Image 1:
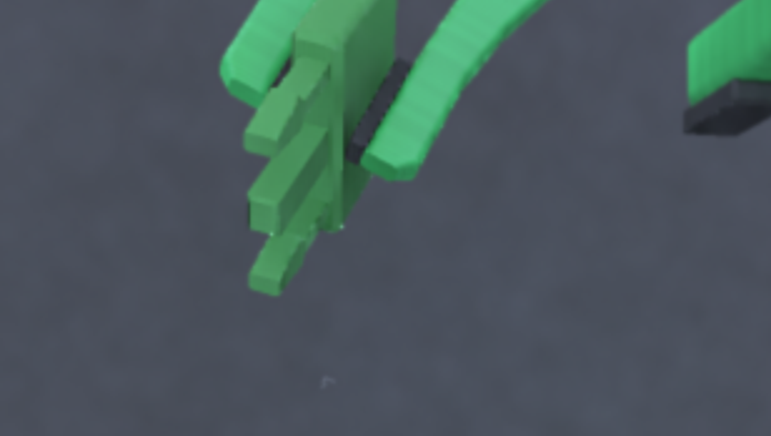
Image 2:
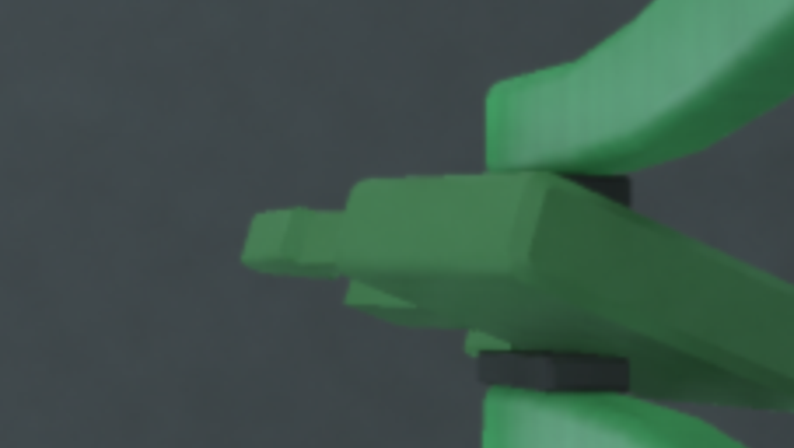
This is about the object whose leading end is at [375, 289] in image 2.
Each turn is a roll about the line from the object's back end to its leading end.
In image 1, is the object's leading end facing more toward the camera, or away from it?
Toward
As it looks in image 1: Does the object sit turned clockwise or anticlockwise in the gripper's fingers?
Anticlockwise
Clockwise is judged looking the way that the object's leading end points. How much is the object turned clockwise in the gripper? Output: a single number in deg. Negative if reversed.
18
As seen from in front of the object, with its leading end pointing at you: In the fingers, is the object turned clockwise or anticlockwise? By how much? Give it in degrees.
Anticlockwise, 18°
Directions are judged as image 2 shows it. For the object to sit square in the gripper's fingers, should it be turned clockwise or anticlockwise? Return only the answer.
Anticlockwise
